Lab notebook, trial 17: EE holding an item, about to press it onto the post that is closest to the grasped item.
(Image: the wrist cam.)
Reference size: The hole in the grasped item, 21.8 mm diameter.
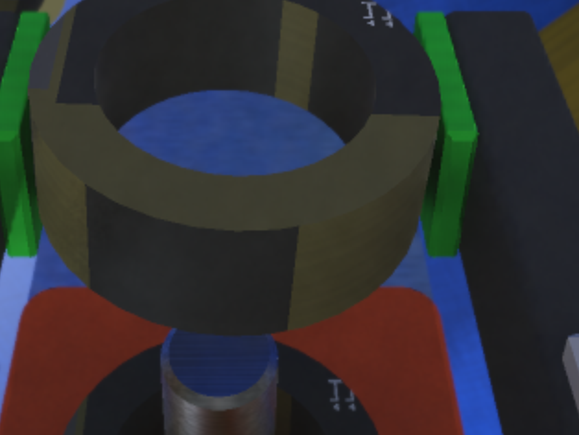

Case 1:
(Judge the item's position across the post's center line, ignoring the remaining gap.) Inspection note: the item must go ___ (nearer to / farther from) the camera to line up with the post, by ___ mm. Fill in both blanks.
Nearer to, 7.9 mm

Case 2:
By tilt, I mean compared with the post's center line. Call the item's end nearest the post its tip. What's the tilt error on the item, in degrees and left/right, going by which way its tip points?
2.6° left

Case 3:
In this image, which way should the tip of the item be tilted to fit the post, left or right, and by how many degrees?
Right, 2.6 degrees

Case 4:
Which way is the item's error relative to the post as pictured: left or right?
Right

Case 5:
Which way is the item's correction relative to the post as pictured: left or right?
Left

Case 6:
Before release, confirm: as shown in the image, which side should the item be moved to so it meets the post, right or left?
Left
